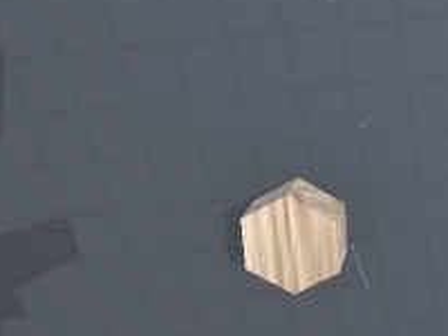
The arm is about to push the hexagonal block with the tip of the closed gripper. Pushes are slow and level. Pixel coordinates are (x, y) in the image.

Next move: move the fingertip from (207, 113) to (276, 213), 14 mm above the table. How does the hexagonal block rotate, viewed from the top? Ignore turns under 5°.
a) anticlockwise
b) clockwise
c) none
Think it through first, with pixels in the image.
In the image, it goes mostly down.
The center of mass is at (296, 236). Projected to the push's height, it's at (294, 240).
The push's line passes through the center of mass.
Pushing down, through the center of mass, slides it with almost no turn.
Answer: c
